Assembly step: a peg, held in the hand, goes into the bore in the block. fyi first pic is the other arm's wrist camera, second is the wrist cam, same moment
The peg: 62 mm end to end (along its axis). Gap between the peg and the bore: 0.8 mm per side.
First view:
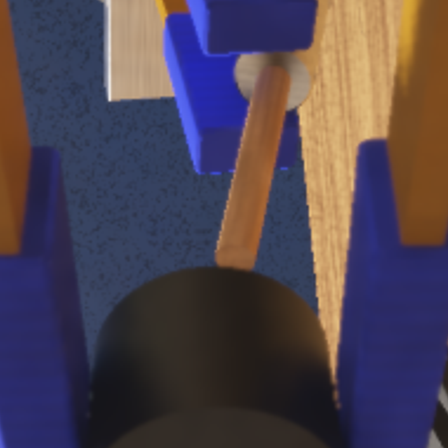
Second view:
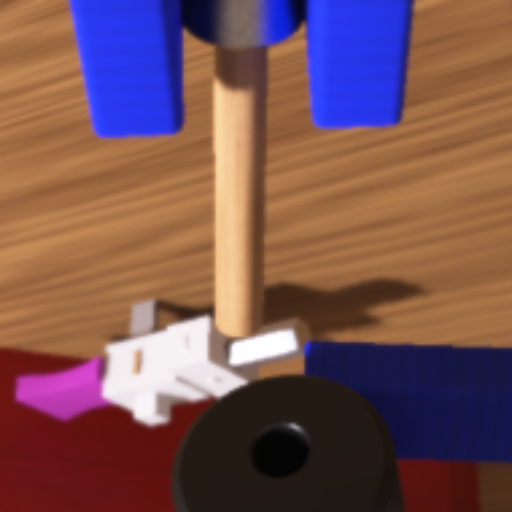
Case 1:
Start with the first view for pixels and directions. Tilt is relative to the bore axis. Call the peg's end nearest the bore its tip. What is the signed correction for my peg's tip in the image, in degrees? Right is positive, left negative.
11°

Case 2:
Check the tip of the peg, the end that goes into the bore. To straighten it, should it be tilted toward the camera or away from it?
Toward the camera

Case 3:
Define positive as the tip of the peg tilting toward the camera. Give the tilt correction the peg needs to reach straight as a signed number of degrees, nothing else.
9

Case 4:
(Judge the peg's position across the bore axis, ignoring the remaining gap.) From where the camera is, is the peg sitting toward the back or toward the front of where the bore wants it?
back

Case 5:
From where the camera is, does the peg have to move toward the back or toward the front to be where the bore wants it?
front

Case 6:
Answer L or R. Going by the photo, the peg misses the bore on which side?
R

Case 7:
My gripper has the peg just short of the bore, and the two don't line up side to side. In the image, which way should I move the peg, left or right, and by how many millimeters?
Left, 1.7 mm
